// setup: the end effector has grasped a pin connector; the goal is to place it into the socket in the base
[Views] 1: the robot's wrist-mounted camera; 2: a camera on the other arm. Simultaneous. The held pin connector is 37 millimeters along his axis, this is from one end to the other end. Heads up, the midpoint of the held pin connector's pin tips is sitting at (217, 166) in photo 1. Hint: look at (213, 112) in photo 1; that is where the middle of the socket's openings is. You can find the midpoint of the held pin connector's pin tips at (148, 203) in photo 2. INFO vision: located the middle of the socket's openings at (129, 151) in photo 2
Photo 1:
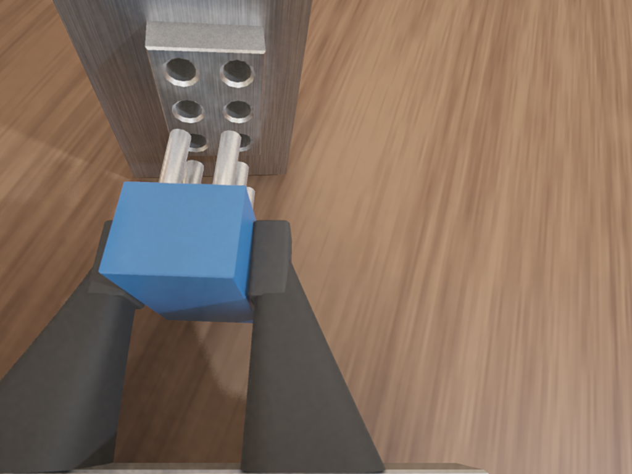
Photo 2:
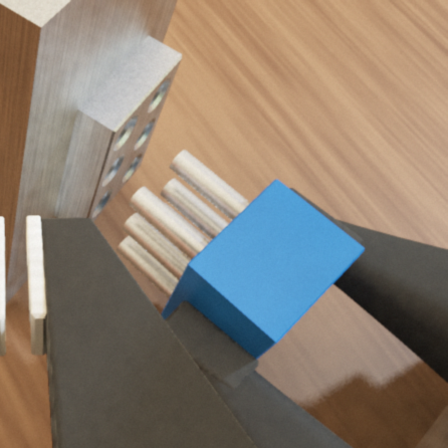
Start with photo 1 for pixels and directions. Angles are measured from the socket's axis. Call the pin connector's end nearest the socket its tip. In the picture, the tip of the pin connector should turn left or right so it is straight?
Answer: left
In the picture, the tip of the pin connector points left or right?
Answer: right
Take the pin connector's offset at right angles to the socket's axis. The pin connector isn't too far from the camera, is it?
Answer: Yes, it is.
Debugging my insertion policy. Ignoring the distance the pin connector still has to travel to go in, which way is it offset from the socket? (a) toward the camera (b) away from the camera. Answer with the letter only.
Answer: b
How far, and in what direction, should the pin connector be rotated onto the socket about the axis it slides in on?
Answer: 9 degrees clockwise
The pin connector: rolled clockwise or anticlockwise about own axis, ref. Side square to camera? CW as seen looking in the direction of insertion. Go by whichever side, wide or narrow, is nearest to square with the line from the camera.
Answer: anticlockwise
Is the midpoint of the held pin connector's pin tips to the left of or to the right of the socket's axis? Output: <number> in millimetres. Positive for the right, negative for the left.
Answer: 0.4
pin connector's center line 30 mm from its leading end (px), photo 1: (199, 272)
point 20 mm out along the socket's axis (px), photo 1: (216, 180)
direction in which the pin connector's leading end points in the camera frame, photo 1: [0.04, -0.91, 0.42]
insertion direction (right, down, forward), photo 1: [-0.13, -0.91, 0.40]
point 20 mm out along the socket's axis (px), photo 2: (214, 204)
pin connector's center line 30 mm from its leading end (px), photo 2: (258, 299)
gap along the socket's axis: 8.0 mm
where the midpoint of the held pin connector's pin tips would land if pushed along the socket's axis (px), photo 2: (117, 184)
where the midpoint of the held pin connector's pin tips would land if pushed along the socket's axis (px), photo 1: (216, 141)
